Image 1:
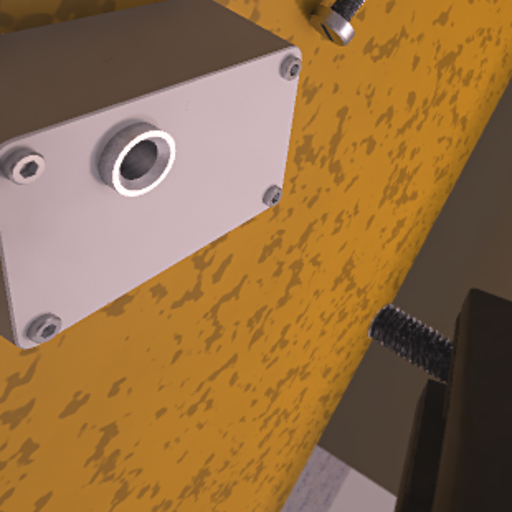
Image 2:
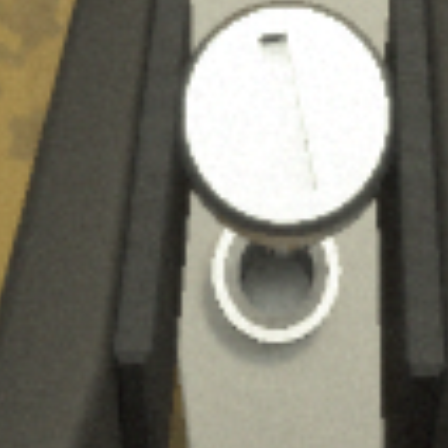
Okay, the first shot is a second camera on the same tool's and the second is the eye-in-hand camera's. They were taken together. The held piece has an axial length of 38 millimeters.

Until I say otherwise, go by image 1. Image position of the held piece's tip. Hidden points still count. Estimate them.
x=378, y=319
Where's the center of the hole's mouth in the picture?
x=145, y=163
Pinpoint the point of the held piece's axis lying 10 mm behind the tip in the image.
x=421, y=345
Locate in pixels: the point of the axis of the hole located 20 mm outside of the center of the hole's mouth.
x=220, y=209
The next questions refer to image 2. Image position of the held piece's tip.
x=285, y=208
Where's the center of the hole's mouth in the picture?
x=276, y=269
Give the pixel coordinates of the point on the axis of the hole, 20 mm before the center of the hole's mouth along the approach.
x=276, y=244
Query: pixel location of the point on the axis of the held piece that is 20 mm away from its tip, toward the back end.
x=285, y=163
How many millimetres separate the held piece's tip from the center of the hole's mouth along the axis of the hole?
61.4 mm
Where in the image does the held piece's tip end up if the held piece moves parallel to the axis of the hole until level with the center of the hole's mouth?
x=282, y=296
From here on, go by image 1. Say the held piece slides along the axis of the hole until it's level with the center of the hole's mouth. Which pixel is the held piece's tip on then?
x=133, y=170
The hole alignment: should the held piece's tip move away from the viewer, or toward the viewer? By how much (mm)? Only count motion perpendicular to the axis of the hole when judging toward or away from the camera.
1.8 mm away
